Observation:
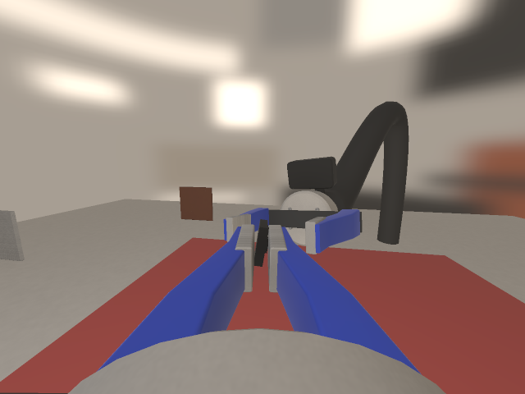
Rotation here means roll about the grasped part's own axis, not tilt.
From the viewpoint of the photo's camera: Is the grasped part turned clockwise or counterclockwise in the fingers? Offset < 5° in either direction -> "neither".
clockwise
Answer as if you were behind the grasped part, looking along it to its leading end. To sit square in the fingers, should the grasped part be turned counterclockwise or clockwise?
counterclockwise
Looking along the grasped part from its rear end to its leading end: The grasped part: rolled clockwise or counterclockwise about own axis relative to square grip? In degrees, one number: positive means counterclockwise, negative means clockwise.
-8.3
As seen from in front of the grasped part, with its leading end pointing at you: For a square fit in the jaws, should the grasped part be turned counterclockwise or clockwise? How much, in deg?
clockwise, 8.3°
